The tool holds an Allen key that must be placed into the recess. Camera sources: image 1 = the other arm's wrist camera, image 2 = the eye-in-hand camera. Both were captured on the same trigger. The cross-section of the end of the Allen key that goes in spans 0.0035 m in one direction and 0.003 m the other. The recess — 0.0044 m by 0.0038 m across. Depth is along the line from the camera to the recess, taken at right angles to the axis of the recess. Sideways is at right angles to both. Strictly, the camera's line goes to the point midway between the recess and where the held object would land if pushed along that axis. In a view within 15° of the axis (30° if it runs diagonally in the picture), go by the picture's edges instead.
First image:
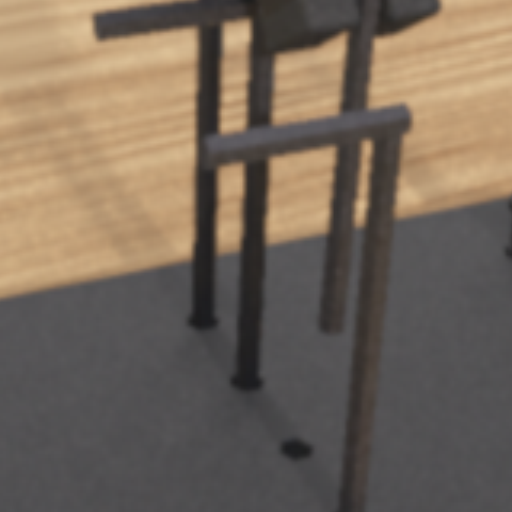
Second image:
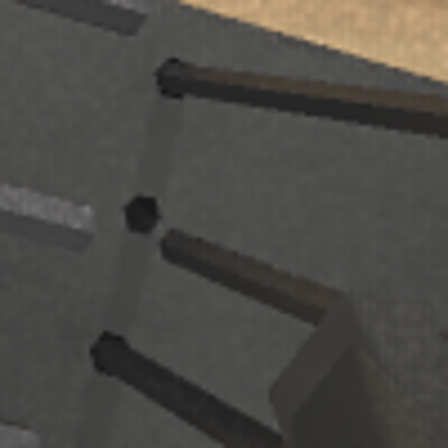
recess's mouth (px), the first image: [296, 448]
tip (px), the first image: [330, 328]
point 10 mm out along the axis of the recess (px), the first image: [300, 382]
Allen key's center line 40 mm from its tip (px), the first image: [363, 10]
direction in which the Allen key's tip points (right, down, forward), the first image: [-0.06, 0.81, 0.58]
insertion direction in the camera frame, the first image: [-0.04, 0.81, 0.59]
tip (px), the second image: [174, 245]
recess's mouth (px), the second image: [143, 214]
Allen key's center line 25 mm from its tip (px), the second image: [318, 304]
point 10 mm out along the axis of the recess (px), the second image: [188, 231]
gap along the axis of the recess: 15.8 mm
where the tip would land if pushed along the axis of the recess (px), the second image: [103, 218]
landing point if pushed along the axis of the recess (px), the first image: [322, 433]
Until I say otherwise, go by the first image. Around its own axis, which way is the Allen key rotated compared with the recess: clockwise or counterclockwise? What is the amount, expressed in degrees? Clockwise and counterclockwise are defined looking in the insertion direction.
Can't tell exactly from this view: probably between 29.0° clockwise and 4.0° counterclockwise. I'd look again from closer, or from another side.
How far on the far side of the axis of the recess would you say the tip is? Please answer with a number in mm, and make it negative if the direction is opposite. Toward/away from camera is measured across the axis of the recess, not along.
+3.3
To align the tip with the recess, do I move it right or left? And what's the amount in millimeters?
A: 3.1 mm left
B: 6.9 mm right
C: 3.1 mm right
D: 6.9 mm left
A
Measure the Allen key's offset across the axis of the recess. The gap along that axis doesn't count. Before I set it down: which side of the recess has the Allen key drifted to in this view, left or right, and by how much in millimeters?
Right, 3.1 millimeters
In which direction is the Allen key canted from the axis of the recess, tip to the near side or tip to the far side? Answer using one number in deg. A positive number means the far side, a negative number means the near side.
-0.9
